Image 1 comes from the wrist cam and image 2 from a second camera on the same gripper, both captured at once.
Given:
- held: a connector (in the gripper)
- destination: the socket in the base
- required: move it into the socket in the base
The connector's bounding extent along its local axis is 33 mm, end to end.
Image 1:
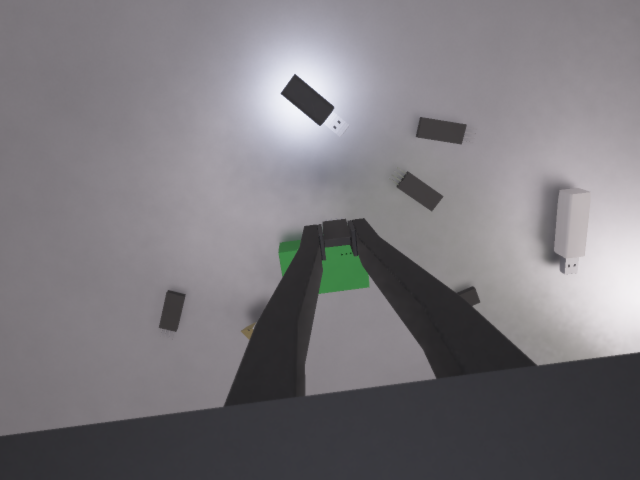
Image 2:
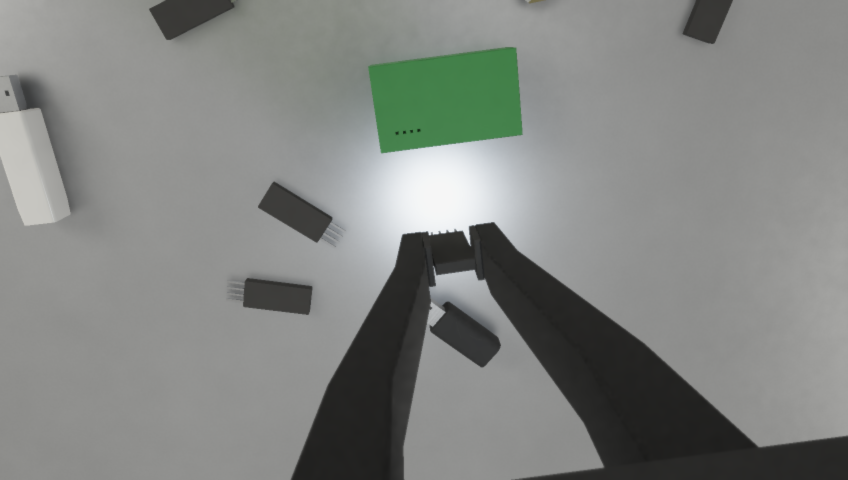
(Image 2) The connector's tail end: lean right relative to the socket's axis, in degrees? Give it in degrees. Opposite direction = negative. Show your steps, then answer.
Tip at (443, 231)
30 mm back along its center line: (454, 262)
If it were straight, that would be at (451, 263)
The difference has a component of 3.5 px right
At about 3.62 px/mm, that's 3.5 / 3.62 = 1.0 mm
Its tail end leans asin(1.0 / 30) = 2° that way, so its tip points left
=> 2
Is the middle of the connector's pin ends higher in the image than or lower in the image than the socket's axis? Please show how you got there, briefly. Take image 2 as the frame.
Tip at (443, 231), socket at (408, 131)
Gap along the axis ≈ 25.4 mm
Pushed straight in, it lands at (438, 210)
Its miss has a component of 78.8 px down in the image
Scale that way ≈ 2.79 px/mm
Offset = 78.8 / 2.79 = 28.2 mm
=> lower
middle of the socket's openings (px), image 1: (348, 253)
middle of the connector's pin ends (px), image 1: (333, 219)
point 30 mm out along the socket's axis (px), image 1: (355, 275)
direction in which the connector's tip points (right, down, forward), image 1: [-0.01, -0.31, 0.95]
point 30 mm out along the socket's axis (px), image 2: (409, 146)
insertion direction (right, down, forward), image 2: [-0.04, -0.31, 0.95]
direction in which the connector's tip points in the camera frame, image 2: [-0.07, -0.30, 0.95]
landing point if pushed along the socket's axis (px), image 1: (330, 206)
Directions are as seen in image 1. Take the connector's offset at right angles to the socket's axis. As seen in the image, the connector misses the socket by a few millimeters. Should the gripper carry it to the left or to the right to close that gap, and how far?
To the right, 2.3 mm
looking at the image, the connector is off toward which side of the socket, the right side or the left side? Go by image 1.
the left side
